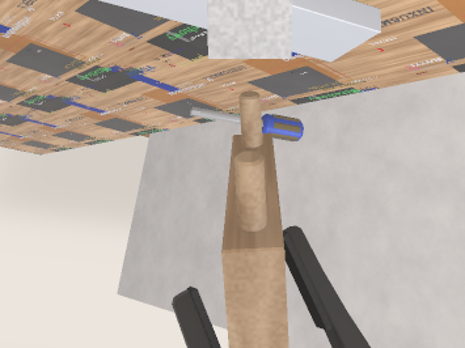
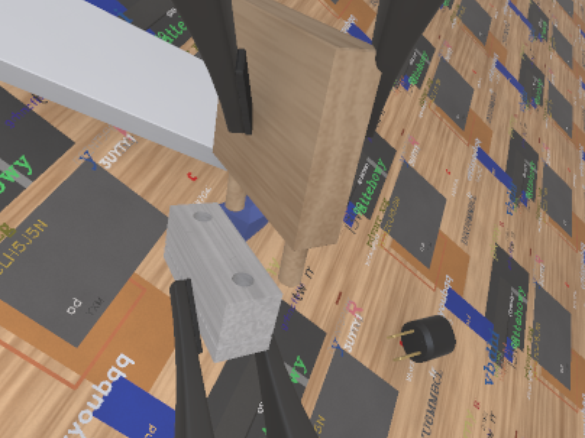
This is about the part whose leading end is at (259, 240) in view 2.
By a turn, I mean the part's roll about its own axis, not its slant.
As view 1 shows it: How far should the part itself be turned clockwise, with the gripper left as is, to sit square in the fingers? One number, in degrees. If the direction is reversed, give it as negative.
-30

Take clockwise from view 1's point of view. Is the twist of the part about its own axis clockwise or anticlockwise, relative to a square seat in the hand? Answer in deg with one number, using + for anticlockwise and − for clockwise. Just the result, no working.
-30
